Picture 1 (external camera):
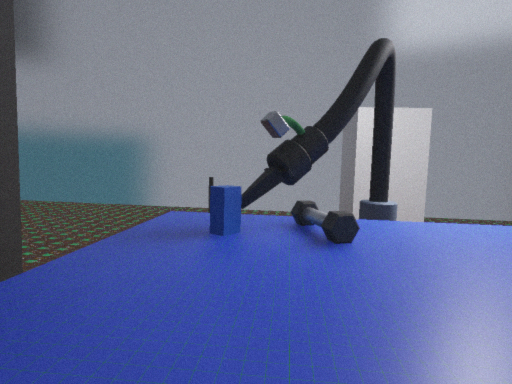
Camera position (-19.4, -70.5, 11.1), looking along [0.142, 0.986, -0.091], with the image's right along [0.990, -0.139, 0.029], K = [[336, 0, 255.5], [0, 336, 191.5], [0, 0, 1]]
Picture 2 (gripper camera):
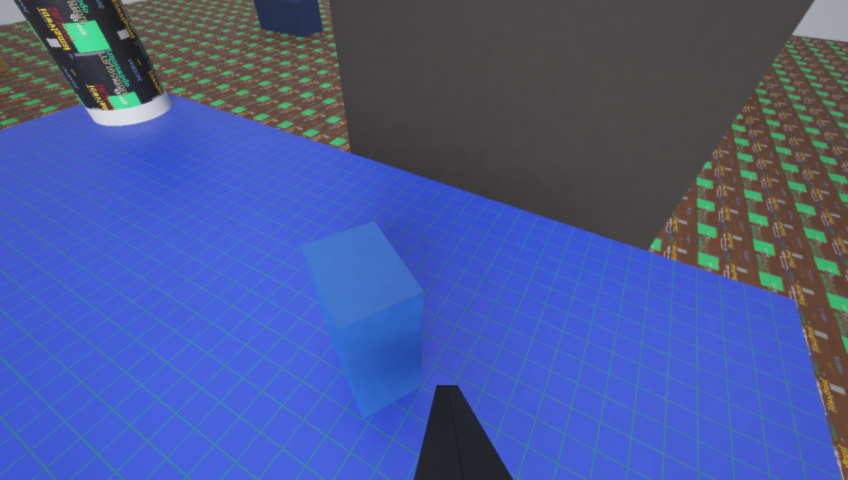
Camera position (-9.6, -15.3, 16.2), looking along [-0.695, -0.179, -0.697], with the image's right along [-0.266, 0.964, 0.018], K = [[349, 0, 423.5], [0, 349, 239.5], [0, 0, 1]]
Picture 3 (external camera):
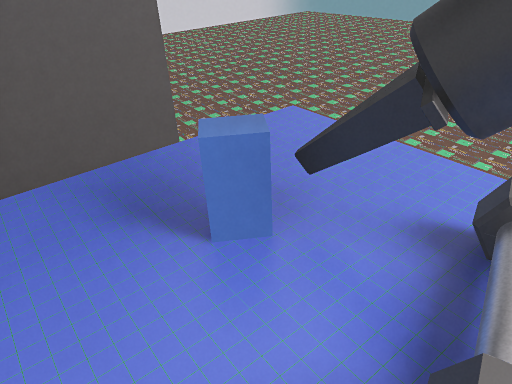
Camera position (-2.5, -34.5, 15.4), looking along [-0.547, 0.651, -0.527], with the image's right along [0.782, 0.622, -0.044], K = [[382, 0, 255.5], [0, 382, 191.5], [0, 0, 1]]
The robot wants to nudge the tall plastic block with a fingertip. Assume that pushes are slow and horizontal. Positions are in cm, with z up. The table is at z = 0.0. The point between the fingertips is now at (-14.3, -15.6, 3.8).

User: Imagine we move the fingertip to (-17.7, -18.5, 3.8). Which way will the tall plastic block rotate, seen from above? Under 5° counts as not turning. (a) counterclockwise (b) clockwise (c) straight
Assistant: a
